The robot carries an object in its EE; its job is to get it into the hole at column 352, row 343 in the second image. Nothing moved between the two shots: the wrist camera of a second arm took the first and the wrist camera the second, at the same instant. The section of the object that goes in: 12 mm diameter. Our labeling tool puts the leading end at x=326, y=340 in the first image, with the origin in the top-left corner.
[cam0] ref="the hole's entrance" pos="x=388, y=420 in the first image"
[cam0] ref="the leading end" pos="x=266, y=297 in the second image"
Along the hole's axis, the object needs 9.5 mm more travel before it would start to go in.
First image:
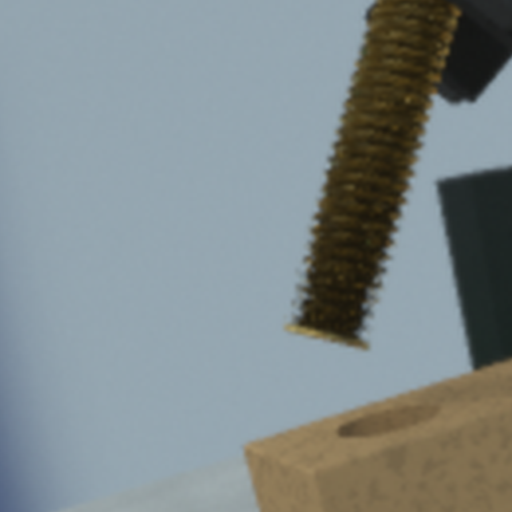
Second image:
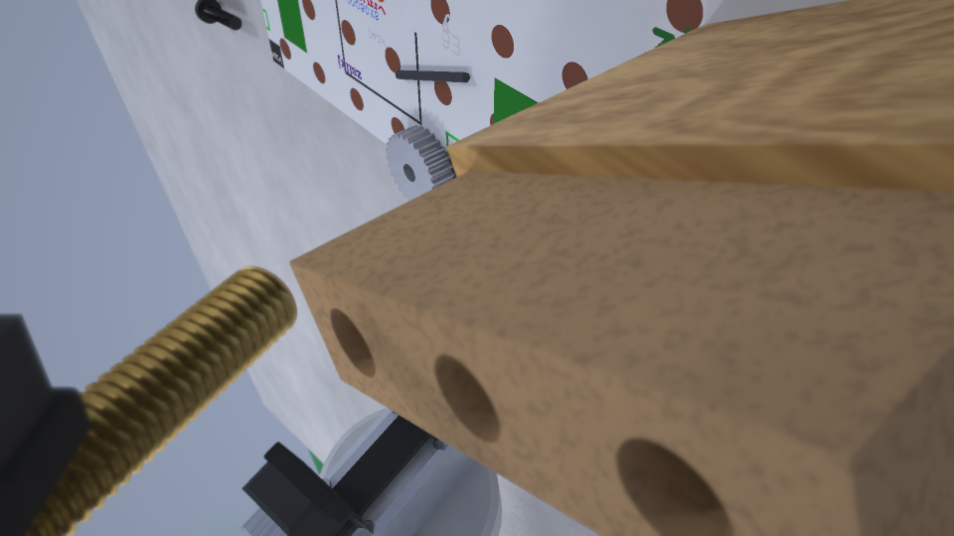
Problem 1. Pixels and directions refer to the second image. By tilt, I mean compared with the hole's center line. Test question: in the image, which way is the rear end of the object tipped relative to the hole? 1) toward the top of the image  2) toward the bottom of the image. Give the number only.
2
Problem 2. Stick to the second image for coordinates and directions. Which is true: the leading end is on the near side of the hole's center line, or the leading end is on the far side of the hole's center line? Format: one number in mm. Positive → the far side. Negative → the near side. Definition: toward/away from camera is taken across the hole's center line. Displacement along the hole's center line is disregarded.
-4.6
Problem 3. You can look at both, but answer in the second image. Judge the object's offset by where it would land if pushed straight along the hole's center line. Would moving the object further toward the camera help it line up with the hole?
No
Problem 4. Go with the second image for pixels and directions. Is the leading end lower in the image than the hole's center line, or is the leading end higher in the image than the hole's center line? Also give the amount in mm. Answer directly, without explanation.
Higher, 12.9 mm
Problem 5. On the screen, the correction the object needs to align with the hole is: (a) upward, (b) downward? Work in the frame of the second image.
(b) downward
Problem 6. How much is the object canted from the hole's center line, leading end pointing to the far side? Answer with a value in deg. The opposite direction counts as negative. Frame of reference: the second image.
25
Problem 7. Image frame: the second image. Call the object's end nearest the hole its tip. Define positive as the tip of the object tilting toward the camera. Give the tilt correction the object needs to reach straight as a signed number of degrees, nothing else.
25
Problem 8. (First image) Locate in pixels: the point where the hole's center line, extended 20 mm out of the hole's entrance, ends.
x=353, y=258
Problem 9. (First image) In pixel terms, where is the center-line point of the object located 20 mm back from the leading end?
x=364, y=191
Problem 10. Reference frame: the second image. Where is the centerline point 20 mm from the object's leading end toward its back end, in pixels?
x=172, y=378
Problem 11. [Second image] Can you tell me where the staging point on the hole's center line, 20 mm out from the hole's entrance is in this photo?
x=241, y=408
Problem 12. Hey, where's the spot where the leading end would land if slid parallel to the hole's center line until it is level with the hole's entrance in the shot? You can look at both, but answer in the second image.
x=320, y=269
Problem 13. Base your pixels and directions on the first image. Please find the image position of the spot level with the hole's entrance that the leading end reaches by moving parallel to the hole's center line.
x=342, y=410
